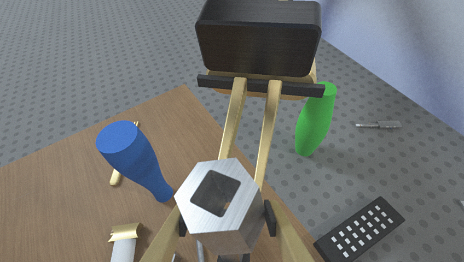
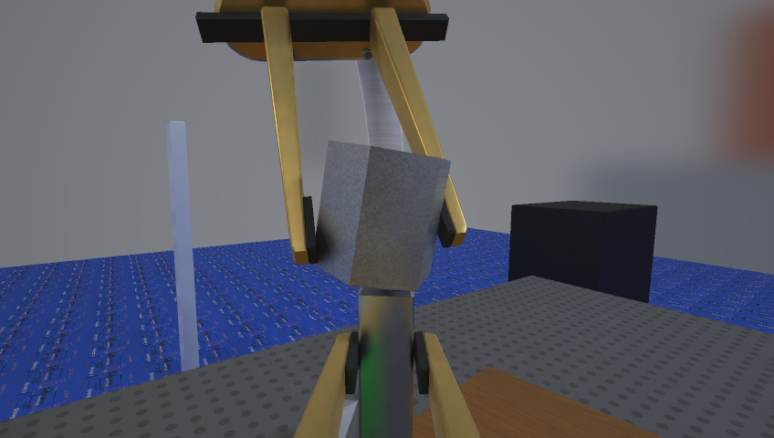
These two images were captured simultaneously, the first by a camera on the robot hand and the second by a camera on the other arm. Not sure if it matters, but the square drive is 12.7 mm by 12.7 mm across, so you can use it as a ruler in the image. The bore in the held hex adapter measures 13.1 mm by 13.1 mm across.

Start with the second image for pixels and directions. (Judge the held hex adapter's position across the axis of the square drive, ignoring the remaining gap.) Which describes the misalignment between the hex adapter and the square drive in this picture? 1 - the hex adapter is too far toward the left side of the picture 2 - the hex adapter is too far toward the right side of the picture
1
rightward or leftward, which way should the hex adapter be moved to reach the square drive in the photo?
rightward
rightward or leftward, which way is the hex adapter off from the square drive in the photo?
leftward
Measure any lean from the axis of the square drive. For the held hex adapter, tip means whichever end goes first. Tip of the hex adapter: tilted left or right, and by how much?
Left by 9°
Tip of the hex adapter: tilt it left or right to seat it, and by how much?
Right by 9°
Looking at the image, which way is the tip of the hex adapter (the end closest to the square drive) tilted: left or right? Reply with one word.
left
